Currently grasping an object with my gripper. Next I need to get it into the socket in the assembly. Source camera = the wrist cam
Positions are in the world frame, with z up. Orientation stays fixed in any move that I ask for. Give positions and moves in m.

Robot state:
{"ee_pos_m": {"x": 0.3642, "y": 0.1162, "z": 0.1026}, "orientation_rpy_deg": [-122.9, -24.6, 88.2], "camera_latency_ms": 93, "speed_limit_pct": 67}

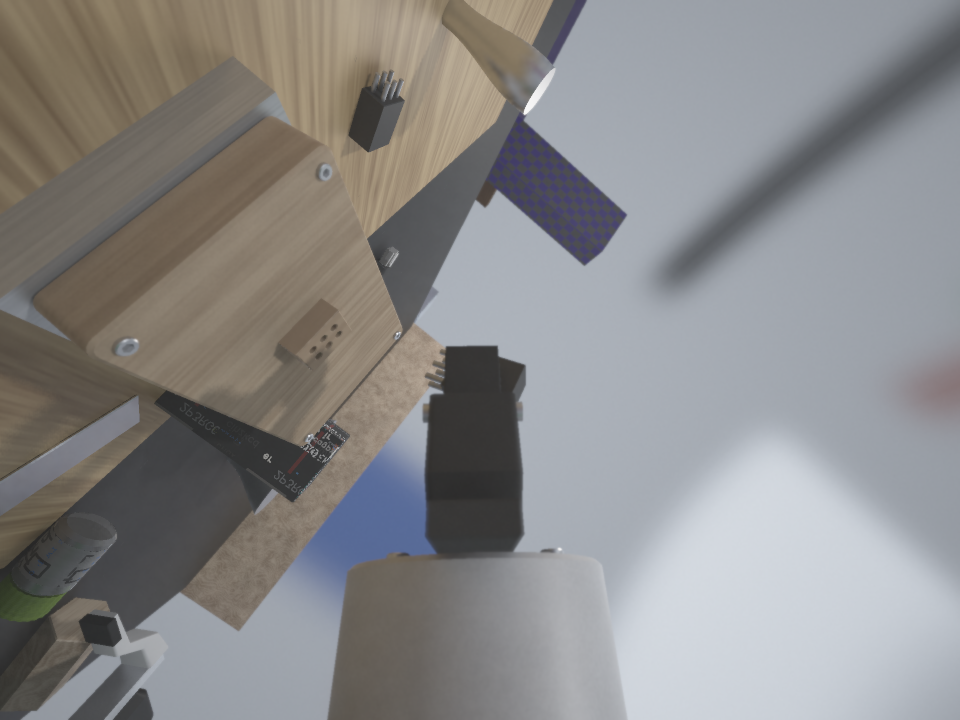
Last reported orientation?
[-122.9, -24.6, 88.2]
